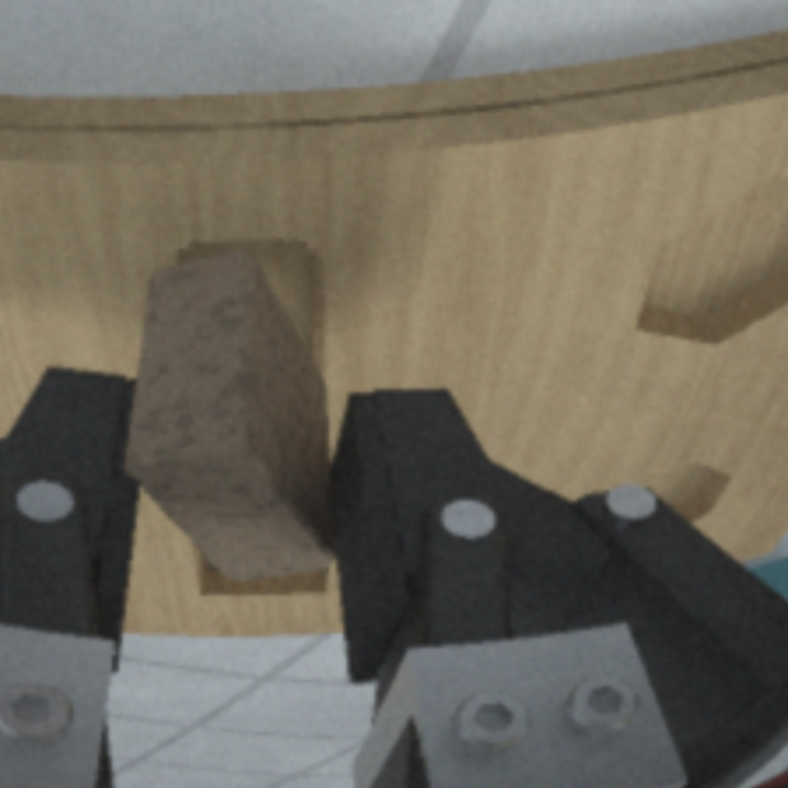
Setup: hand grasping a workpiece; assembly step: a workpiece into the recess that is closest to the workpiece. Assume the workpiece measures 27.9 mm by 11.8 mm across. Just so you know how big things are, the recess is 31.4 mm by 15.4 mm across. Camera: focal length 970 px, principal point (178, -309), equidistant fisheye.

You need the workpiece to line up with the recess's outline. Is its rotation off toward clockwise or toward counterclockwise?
It's off toward counterclockwise.
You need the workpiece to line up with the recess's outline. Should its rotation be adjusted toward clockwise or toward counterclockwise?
It should be adjusted toward clockwise.
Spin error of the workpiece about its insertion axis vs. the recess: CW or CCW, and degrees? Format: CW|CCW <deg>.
CCW 18
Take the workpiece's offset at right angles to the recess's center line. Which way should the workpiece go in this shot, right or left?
It should go right.
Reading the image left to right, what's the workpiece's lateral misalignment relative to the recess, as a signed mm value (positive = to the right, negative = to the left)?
-0.7 mm
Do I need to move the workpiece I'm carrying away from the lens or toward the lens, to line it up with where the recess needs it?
I need to move it away from the lens.
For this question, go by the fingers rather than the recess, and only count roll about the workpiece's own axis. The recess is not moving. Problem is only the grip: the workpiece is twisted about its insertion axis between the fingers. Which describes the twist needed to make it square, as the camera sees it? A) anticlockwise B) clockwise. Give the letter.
B
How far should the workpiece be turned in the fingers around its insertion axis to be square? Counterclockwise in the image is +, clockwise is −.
-27°
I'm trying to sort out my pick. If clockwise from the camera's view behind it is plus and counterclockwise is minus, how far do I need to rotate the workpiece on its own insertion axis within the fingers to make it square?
27°
